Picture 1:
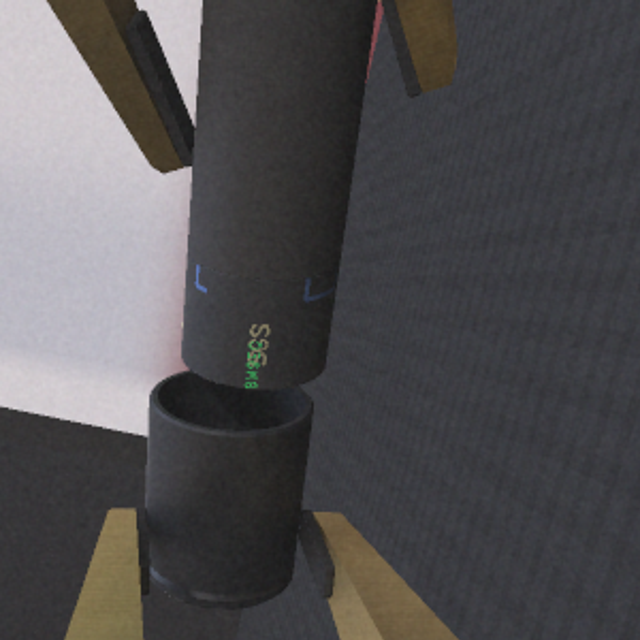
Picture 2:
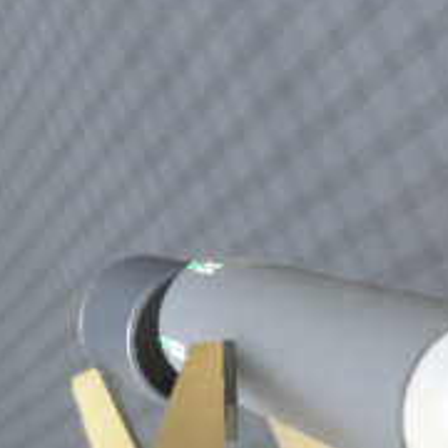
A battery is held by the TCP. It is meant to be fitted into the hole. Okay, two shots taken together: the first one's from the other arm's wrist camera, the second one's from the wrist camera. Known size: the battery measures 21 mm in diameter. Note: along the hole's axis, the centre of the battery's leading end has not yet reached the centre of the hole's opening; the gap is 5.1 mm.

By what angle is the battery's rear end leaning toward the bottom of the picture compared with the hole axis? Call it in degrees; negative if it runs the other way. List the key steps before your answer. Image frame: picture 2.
Leading end at (221, 321)
50 mm back along its center line: (384, 376)
If it were straight, that would be at (378, 363)
The difference has a component of 10.9 px toward the bottom of the picture
At about 8.39 px/mm, that's 10.9 / 8.39 = 1.3 mm
Its rear end leans asin(1.3 / 50) = 1° that way, so its leading end points toward the top of the picture
Answer: 1
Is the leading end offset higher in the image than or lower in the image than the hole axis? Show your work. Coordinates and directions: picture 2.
Leading end at (221, 321), hole at (198, 339)
Gap along the axis ≈ 5.1 mm
Pushed straight in, it lands at (209, 318)
Its miss has a component of 23.3 px toward the top of the picture
Scale that way ≈ 6.23 px/mm
Offset = 23.3 / 6.23 = 3.7 mm
Answer: higher
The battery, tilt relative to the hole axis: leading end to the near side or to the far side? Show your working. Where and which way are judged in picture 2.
If it were straight, the battery would be seen about 23° from end-on
It's seen about 24° from end-on
Its rear end leans 24 - 23 = 1° to the far side, so its leading end points to the near side
Answer: near side
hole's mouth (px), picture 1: (231, 397)
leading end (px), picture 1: (252, 359)
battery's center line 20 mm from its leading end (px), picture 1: (266, 224)
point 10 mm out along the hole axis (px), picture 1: (236, 333)
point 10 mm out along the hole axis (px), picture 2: (222, 346)
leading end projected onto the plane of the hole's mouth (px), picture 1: (249, 391)
